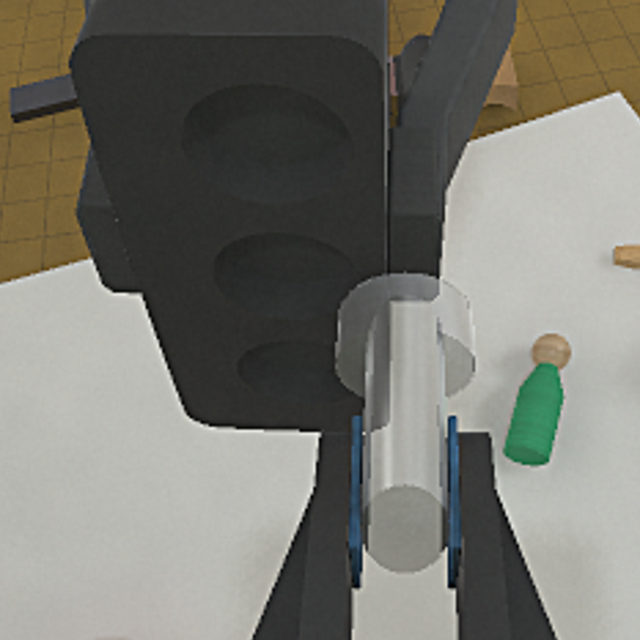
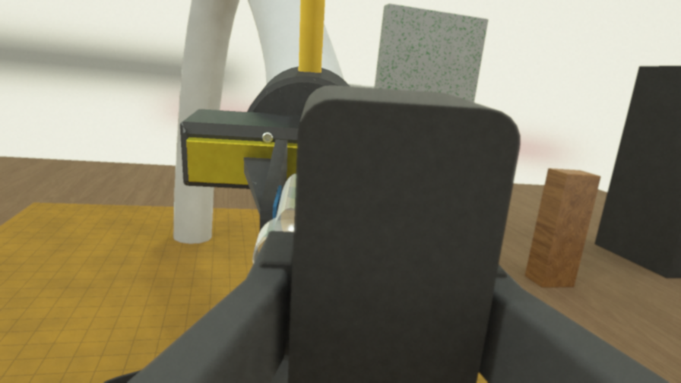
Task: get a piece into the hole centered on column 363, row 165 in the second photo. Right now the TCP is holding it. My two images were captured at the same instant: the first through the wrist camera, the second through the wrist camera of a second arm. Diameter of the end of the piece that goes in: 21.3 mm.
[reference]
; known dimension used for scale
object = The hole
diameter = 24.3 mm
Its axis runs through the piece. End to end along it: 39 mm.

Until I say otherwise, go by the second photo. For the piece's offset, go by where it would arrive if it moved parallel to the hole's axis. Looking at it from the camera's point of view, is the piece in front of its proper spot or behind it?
behind

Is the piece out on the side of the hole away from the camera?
Yes

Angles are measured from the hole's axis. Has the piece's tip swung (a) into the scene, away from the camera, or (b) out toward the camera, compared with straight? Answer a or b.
a

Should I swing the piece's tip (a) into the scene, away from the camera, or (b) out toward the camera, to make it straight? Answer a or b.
b

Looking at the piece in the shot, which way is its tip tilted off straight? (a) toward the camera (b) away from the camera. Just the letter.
b

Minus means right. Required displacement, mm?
-21.9 mm

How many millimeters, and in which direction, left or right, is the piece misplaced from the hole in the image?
21.9 mm, left

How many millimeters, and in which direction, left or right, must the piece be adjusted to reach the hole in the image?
21.9 mm, right
